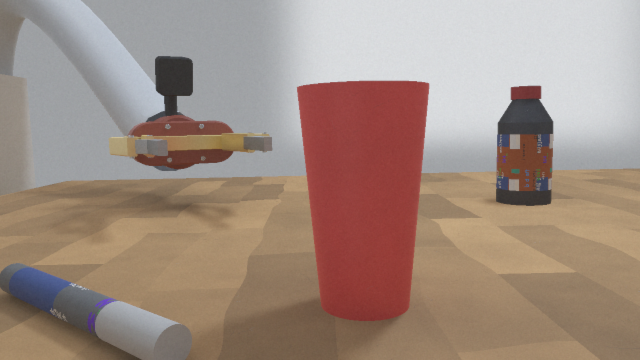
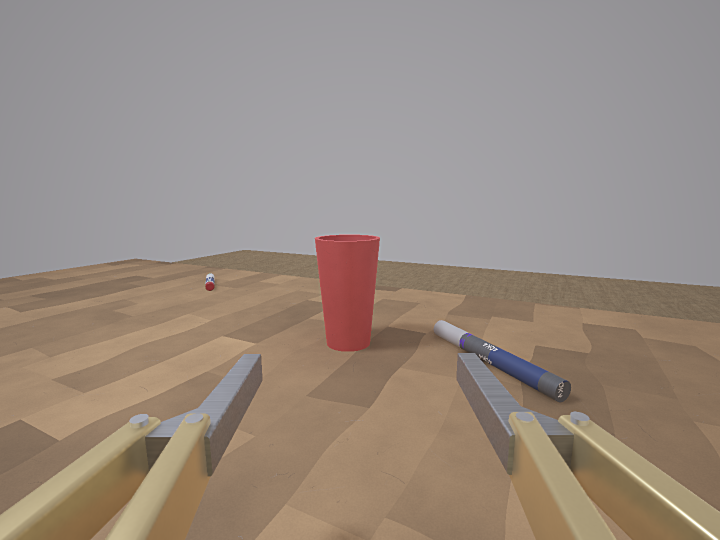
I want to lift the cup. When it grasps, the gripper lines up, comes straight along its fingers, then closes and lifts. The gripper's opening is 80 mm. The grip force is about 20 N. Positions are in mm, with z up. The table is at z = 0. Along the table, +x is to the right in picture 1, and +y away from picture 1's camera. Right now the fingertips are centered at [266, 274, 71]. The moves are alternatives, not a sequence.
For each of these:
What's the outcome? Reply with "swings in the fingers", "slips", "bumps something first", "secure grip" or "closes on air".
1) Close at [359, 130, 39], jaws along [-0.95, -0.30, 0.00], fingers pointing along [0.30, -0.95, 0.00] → closes on air
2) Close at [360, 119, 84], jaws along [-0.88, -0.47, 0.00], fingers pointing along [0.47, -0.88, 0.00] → slips
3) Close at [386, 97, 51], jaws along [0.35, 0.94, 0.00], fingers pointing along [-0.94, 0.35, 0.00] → slips
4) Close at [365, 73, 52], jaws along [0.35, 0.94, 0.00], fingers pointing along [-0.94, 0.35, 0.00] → bumps something first
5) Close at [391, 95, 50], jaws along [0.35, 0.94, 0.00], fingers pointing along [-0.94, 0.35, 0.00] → slips
